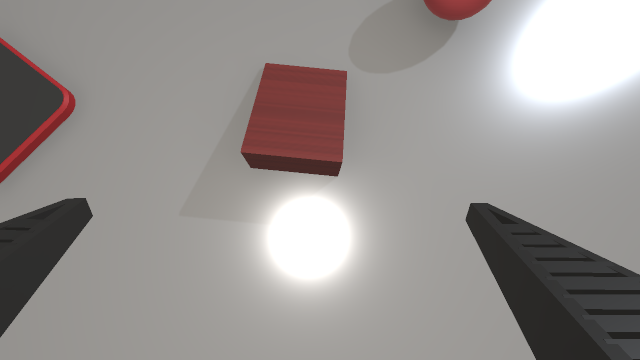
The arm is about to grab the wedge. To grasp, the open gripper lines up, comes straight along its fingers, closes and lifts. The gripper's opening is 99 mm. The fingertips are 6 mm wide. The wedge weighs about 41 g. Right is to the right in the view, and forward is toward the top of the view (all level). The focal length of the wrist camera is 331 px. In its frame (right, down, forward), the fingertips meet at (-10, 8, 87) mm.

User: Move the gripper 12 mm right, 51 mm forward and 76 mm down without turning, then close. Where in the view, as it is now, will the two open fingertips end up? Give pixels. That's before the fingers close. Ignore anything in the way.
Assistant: (224, 133) and (414, 136)

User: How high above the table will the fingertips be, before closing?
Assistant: 12 mm

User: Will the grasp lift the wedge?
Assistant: Yes.
